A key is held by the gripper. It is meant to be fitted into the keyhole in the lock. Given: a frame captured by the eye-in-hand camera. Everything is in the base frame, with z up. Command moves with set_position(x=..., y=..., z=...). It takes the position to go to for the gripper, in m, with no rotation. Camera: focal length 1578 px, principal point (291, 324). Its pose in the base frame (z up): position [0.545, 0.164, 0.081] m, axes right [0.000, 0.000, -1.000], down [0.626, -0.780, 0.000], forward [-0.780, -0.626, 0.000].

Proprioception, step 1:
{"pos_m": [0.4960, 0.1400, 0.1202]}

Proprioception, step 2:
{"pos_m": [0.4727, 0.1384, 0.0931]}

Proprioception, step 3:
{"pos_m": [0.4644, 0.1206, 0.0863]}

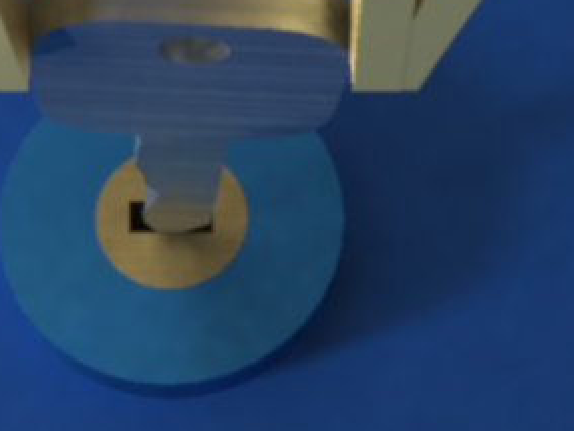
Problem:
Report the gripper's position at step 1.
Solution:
[0.4960, 0.1400, 0.1202]

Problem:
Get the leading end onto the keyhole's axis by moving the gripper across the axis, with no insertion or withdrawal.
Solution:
set_position(x=0.4638, y=0.1210, z=0.0863)
